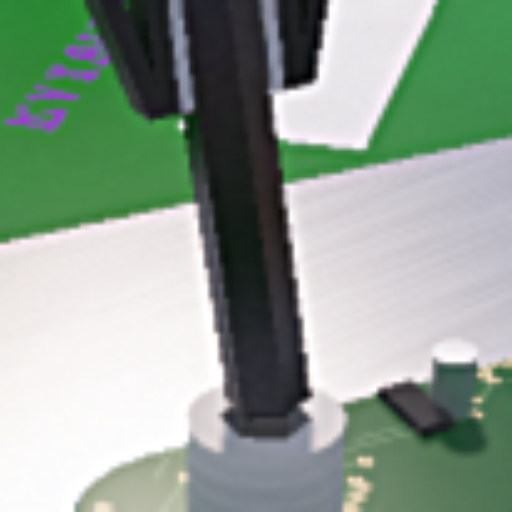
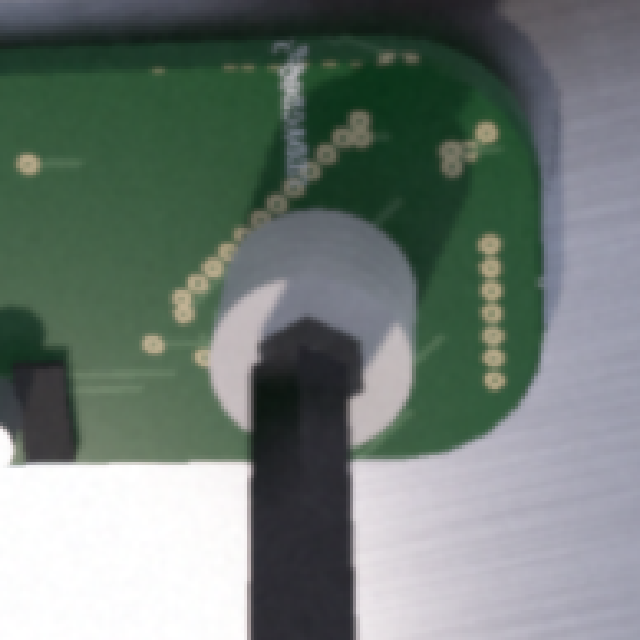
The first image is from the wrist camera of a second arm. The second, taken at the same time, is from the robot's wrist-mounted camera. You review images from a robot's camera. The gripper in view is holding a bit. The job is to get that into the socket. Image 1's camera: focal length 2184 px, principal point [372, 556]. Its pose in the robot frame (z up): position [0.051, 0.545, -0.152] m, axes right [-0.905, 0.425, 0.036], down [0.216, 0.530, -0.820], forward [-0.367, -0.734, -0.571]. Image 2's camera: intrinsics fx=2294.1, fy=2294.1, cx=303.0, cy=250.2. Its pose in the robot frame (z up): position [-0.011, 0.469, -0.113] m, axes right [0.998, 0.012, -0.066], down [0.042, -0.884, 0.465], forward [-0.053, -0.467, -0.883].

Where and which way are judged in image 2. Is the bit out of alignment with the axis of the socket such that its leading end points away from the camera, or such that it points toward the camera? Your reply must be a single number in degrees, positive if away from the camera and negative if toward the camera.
-10
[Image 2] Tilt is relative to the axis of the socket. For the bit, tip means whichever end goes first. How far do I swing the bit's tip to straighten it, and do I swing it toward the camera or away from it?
10°, away from the camera
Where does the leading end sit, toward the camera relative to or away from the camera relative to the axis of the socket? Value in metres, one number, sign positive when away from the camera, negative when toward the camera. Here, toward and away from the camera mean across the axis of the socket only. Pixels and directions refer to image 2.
0.0009
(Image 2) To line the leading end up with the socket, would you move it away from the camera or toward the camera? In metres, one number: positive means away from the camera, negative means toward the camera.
-0.0009
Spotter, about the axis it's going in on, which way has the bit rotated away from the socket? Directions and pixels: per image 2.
Clockwise
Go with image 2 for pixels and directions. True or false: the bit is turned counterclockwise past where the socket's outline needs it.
False
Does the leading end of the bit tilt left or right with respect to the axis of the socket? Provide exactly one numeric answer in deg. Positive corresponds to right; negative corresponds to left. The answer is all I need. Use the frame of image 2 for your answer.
-5
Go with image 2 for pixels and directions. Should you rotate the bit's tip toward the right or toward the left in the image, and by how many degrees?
Toward the right, 5°
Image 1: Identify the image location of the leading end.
[269, 404]
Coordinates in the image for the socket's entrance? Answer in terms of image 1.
[265, 417]
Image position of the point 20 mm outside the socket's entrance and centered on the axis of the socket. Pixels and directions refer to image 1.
[266, 227]
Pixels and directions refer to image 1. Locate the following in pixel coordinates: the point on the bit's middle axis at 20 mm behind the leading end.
[241, 203]
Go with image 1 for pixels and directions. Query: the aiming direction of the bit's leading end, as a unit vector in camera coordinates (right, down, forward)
[0.11, 0.89, 0.45]
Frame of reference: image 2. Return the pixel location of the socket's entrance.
[310, 367]
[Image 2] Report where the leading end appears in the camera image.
[299, 381]
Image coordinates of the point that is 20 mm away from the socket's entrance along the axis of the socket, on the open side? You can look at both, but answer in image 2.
[292, 519]
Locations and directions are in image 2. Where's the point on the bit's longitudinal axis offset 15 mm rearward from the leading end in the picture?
[300, 525]
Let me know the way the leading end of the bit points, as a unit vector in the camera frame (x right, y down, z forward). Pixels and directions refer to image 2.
[-0.01, -0.62, 0.78]
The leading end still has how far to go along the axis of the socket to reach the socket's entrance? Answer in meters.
0.0008 m
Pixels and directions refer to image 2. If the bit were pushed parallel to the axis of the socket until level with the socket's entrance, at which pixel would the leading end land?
[300, 375]
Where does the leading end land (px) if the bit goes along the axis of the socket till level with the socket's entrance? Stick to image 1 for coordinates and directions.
[269, 411]
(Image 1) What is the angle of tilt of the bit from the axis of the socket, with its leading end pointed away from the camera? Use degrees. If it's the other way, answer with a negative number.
-8
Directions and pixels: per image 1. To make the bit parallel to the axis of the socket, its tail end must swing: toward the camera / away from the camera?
Toward
